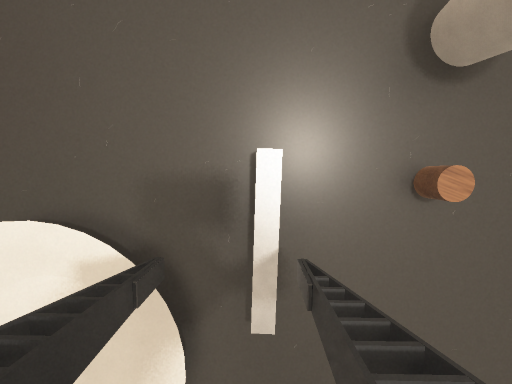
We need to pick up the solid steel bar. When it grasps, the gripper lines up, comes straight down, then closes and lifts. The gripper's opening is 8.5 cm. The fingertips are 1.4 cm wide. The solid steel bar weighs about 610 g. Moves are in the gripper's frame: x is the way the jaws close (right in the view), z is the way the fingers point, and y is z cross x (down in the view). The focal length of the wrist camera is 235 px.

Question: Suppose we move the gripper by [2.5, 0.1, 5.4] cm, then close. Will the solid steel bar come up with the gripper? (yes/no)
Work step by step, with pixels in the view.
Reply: Open fingertips: [217, 243] and [315, 244]
Their height above the table: 1.1 cm
Way in: clear.
The fingers overlap it by 1.4 cm from their tips.
Width at the pads: 1.9 cm
Once gripped, the pads press on it head-on.
Weight: about 610 g
Center of mass: [265, 239], 0.4 cm horizontally from the middle of where it's gripped
The pads can hold that.
Answer: yes
